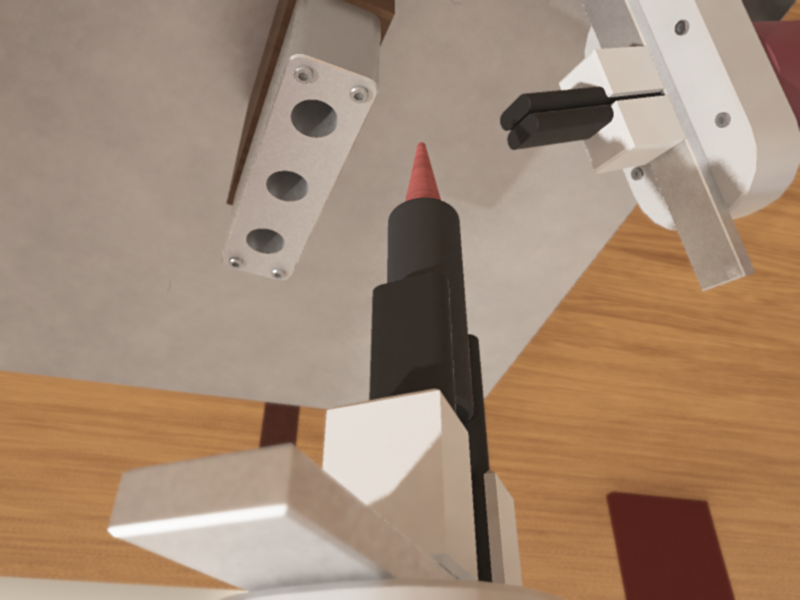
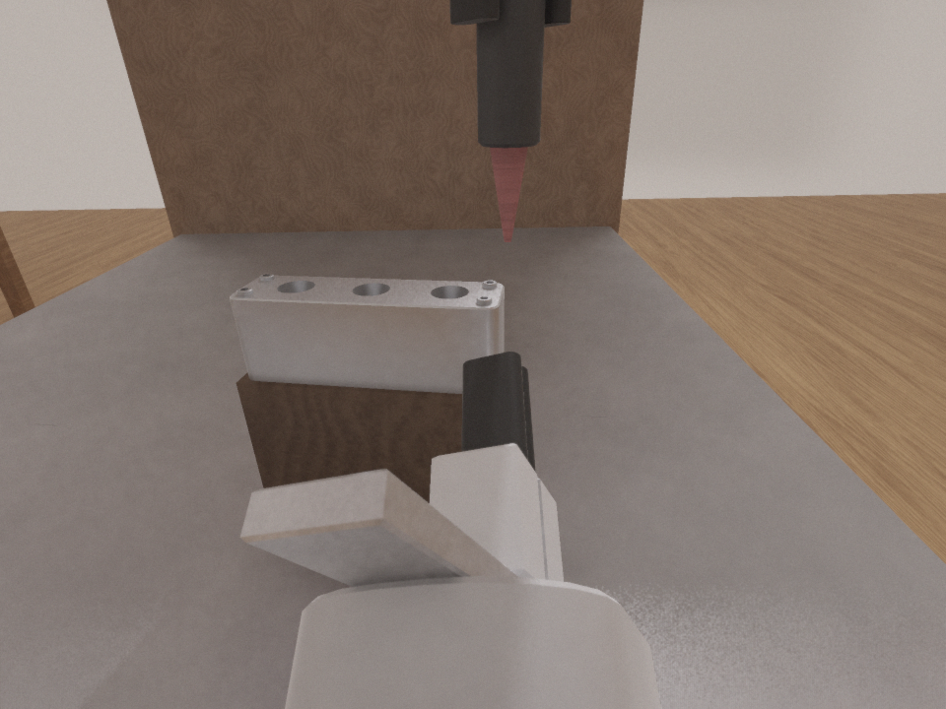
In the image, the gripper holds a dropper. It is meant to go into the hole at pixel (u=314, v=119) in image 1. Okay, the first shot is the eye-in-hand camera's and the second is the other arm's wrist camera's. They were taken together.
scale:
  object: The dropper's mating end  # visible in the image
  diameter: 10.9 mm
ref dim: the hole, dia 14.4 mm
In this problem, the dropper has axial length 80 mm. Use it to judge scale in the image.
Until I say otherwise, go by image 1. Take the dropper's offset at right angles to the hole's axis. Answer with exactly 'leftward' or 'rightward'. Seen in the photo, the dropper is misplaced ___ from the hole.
rightward
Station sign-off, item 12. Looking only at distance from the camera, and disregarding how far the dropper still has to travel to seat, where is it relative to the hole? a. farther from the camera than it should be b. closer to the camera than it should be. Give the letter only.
b
